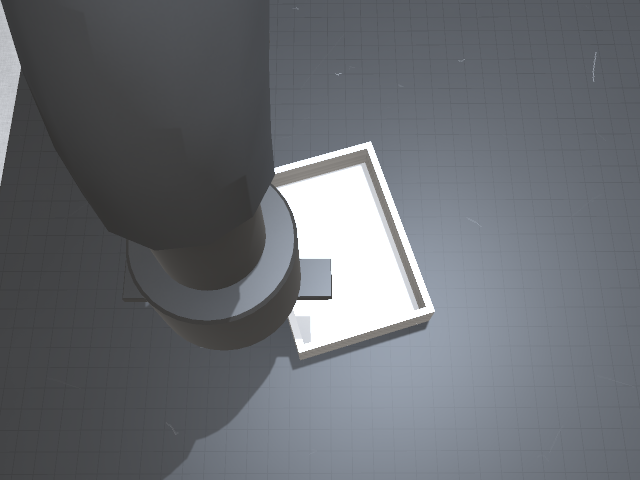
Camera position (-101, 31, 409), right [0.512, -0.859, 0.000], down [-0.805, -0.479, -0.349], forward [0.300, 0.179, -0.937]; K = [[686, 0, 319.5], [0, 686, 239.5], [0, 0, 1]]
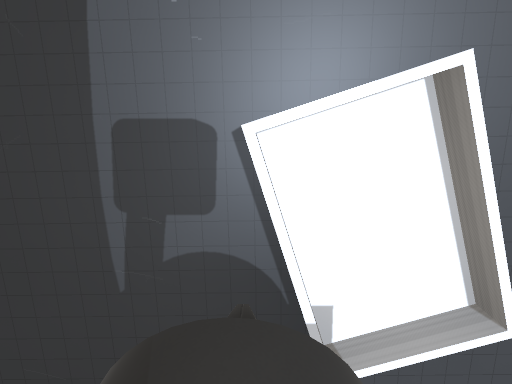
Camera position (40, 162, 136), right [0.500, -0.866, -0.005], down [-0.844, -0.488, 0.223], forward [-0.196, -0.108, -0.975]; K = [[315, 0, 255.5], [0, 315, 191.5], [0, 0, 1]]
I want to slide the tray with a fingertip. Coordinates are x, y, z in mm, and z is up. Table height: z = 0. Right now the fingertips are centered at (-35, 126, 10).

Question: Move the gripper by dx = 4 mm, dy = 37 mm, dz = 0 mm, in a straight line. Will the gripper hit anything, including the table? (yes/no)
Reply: no

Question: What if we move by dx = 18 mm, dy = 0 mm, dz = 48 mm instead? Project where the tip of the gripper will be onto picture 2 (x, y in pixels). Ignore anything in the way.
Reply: (267, 356)

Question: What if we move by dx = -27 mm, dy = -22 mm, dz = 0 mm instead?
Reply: (255, 372)

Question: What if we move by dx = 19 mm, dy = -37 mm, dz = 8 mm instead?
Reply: (339, 323)
